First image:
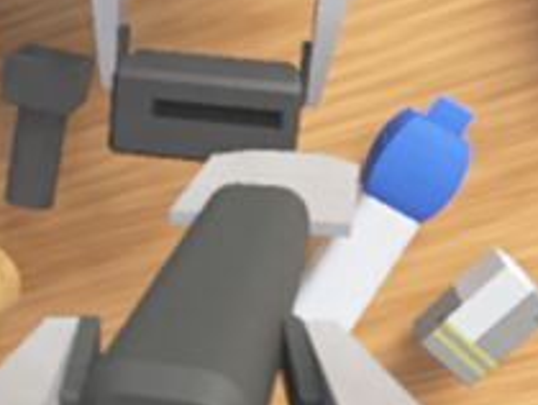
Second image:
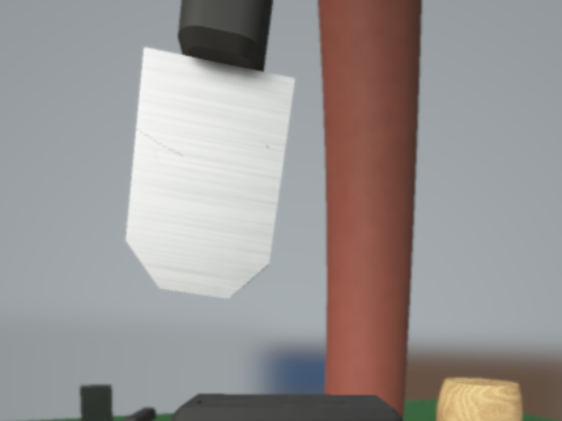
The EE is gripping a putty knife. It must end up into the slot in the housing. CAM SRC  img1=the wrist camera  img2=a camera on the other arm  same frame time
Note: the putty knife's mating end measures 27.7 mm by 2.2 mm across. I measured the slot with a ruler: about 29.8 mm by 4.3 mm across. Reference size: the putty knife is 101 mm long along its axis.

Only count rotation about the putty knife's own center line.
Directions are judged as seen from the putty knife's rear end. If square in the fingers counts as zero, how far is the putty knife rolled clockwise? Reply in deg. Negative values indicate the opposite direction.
0
